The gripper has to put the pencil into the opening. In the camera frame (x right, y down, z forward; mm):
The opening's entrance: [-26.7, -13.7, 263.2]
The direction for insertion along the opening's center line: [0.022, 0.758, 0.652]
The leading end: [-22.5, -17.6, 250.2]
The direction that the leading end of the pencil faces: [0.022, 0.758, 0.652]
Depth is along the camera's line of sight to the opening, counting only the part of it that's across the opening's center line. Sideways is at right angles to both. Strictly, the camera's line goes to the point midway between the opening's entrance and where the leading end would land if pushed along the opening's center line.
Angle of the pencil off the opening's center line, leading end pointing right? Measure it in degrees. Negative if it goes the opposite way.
0.0
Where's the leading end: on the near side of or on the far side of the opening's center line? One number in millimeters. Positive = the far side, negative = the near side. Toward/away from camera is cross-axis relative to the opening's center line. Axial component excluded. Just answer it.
-8
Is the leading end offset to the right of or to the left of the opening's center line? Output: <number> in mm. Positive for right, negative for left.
3
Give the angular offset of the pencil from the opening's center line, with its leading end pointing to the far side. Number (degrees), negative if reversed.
0.0
